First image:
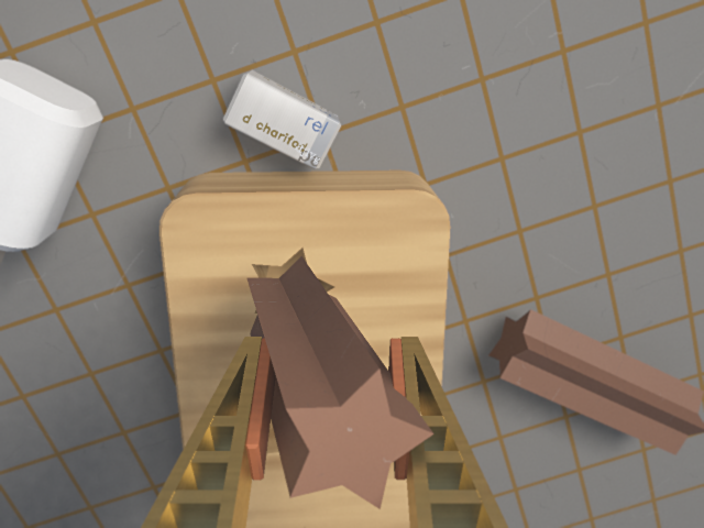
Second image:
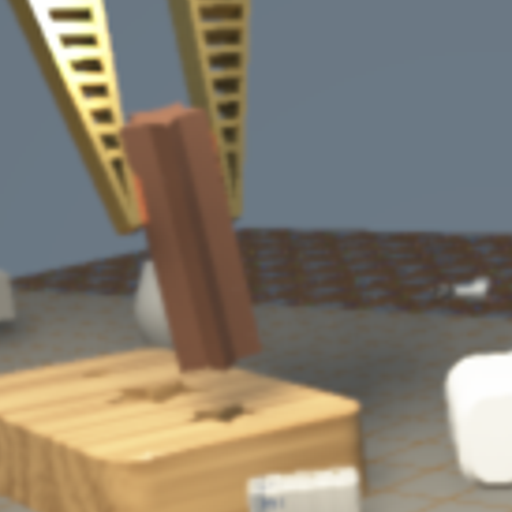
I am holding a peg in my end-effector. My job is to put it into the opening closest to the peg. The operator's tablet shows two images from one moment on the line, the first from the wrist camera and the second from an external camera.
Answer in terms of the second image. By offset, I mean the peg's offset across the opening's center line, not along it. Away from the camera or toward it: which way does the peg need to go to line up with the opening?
away
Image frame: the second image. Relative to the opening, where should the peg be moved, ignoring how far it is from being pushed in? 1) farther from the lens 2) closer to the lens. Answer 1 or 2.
1
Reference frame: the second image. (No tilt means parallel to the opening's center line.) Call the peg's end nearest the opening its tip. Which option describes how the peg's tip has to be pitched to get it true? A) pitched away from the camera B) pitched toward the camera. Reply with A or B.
B
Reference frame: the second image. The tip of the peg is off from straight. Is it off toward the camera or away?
away
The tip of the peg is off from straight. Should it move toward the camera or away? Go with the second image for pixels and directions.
toward
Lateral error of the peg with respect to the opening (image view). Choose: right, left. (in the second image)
Right
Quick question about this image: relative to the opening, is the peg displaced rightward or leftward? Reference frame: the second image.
It's displaced rightward.
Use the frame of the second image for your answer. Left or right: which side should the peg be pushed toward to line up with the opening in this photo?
left
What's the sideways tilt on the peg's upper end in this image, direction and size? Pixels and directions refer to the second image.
Left, 7°
